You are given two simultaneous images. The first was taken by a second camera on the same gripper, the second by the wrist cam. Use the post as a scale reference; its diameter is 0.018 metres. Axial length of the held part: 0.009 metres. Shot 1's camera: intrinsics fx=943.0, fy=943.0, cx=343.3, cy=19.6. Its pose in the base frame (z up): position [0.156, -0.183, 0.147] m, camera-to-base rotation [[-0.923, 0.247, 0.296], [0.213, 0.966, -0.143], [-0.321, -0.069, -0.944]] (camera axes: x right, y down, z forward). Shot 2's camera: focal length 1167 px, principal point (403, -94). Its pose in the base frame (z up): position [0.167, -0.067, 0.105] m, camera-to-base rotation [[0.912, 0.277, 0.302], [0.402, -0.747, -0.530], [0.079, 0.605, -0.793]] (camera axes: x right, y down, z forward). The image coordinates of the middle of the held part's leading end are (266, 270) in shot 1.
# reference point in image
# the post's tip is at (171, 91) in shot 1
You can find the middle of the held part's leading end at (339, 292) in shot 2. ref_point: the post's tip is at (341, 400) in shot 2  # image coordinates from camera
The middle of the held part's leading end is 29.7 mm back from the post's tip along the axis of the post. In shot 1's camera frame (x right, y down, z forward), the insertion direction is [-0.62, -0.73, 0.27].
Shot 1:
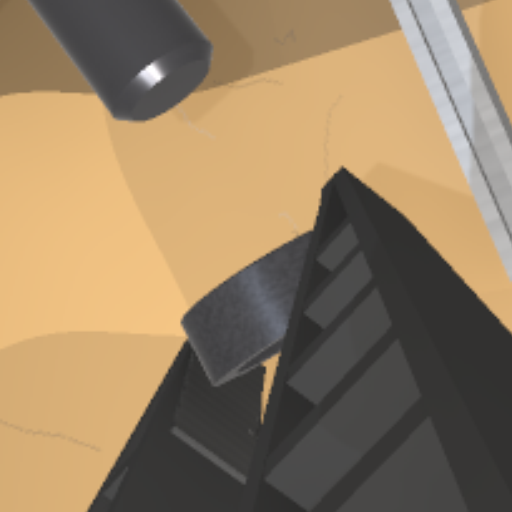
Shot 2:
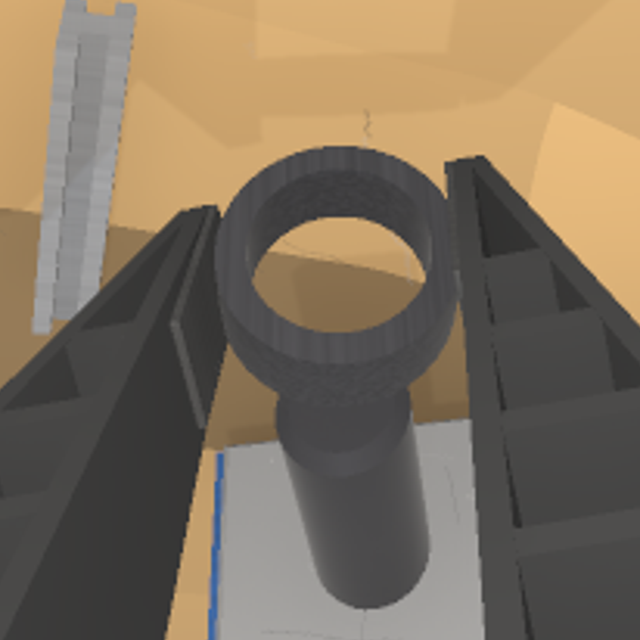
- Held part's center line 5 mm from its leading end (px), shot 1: (285, 303)
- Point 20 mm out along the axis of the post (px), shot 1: (252, 196)
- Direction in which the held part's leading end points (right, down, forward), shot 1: [-0.52, -0.80, 0.31]
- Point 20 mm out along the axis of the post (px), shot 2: (322, 311)
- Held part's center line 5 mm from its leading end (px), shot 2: (339, 268)
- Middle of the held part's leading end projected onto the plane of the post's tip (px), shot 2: (365, 430)
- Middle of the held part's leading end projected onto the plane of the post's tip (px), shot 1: (142, 104)

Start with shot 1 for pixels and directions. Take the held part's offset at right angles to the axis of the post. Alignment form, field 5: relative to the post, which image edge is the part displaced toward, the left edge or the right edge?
Left edge

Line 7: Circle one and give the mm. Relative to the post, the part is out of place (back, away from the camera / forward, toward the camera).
Forward, toward the camera, 3 mm

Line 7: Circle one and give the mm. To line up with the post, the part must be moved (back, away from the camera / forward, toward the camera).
Back, away from the camera, 3 mm

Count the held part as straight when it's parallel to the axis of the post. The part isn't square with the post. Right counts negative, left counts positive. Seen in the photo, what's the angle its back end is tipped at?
7.3°
